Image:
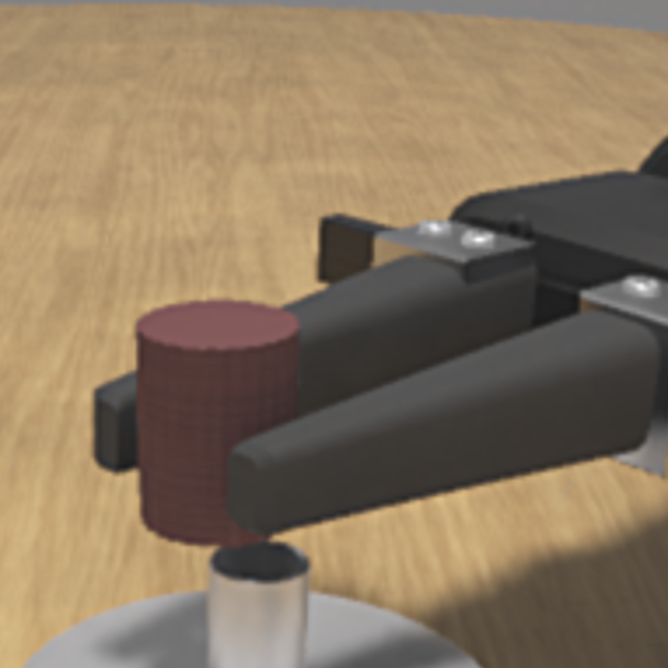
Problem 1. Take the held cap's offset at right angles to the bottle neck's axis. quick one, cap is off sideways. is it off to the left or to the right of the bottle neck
to the left

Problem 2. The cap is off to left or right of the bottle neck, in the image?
Left

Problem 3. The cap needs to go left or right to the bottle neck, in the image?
Right

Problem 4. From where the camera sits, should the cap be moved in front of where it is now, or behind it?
in front
